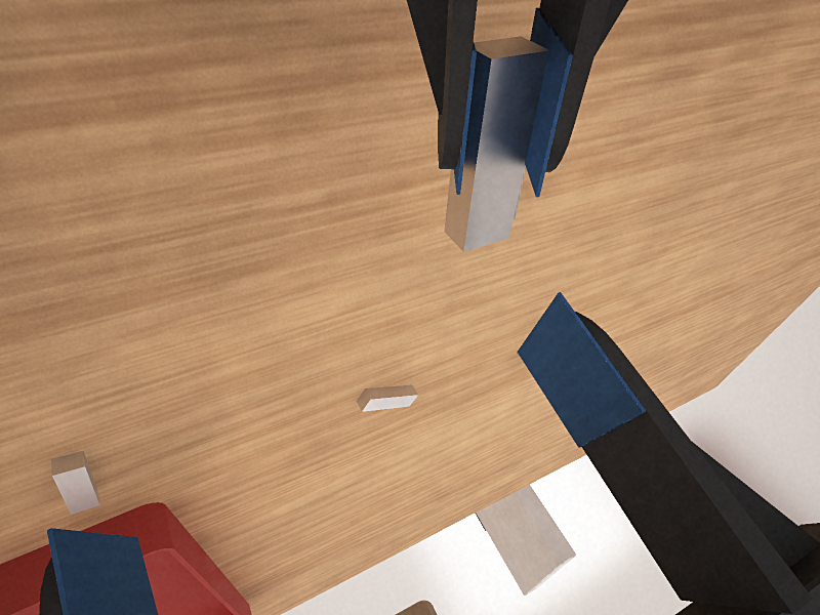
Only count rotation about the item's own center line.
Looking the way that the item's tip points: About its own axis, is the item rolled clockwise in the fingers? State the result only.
no
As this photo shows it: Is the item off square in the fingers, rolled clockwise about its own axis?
no
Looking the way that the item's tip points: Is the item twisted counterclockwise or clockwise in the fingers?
counterclockwise
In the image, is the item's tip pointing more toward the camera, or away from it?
away
